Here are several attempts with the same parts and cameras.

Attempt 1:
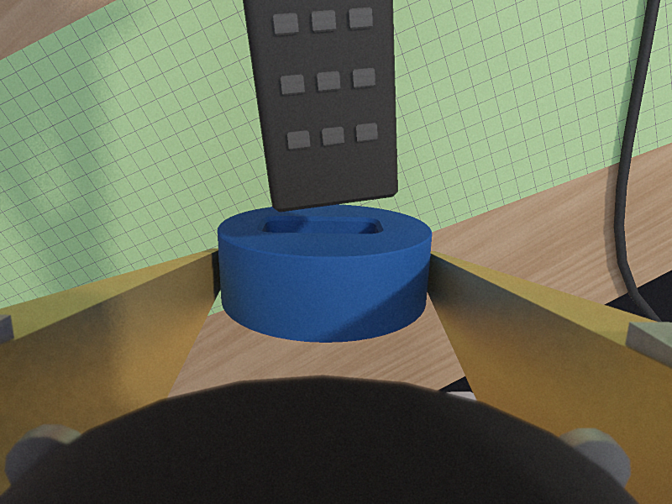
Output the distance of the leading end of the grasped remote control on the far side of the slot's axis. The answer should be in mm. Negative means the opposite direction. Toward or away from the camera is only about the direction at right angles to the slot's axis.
-24.0

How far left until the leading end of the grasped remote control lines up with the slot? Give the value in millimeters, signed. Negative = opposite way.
3.5
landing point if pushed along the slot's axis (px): [332, 245]
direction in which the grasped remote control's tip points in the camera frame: [0.08, 0.92, 0.39]

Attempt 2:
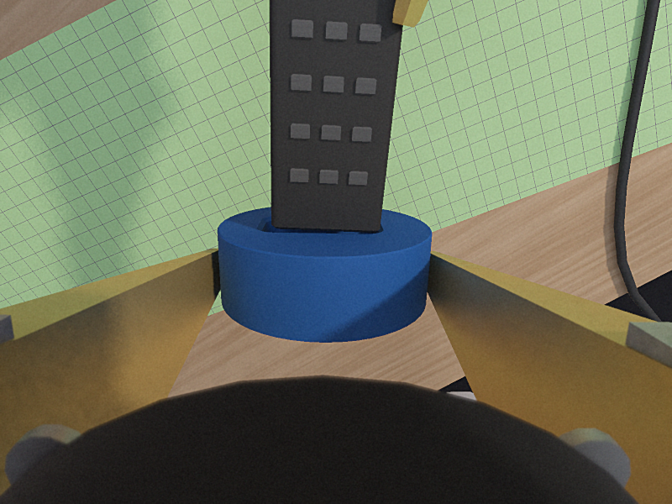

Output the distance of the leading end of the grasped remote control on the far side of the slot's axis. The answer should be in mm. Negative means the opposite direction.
-6.8

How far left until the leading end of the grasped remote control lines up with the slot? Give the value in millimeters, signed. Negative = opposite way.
1.6
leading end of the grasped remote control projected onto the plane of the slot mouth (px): [325, 229]
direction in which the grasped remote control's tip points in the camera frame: [-0.06, 0.89, 0.46]

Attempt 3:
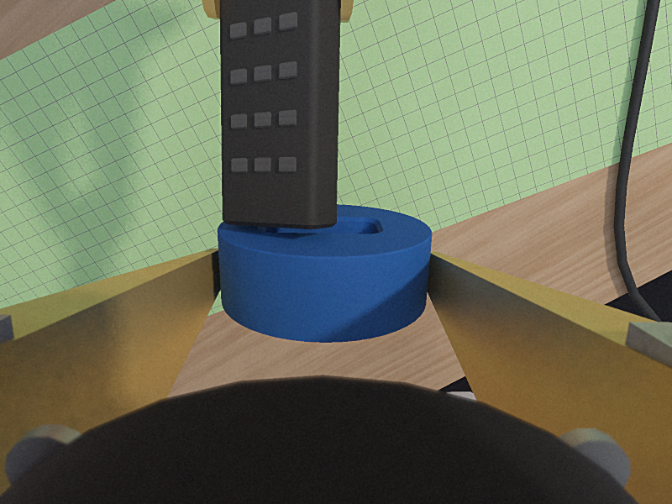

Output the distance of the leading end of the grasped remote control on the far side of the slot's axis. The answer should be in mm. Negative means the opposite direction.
-12.0

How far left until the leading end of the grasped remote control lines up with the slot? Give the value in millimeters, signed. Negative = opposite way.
-12.8
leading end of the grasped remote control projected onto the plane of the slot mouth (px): [278, 234]
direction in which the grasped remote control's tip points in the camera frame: [-0.02, 0.99, 0.12]

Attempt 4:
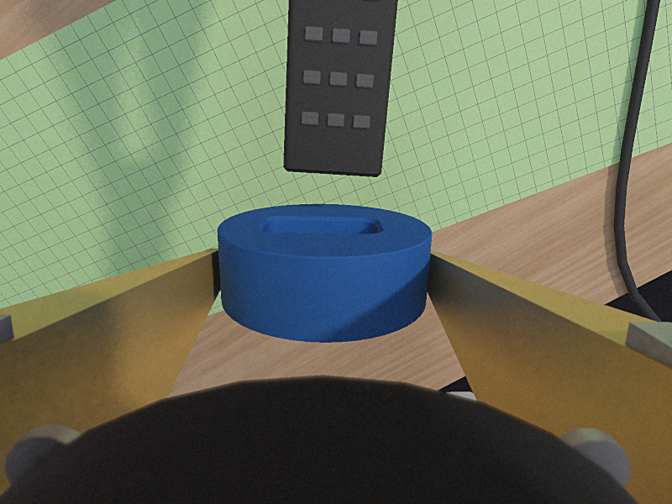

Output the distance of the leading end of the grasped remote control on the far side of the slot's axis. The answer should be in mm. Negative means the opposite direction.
12.1

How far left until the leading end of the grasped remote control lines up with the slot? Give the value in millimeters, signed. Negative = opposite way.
3.5
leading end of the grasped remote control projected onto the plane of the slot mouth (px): [331, 215]
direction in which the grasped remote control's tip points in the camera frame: [-0.07, 0.95, 0.29]

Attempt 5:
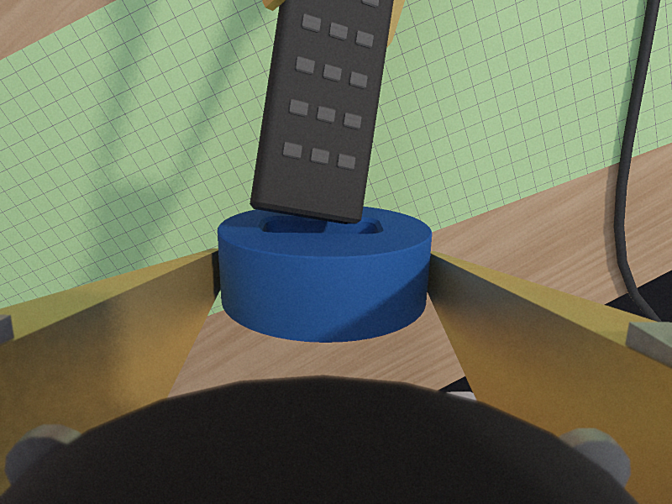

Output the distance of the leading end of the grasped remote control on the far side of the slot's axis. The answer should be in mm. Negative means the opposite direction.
-8.6

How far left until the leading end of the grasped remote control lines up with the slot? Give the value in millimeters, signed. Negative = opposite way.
-5.0
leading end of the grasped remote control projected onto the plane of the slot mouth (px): [304, 231]
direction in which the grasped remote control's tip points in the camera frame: [-0.15, 0.99, -0.01]
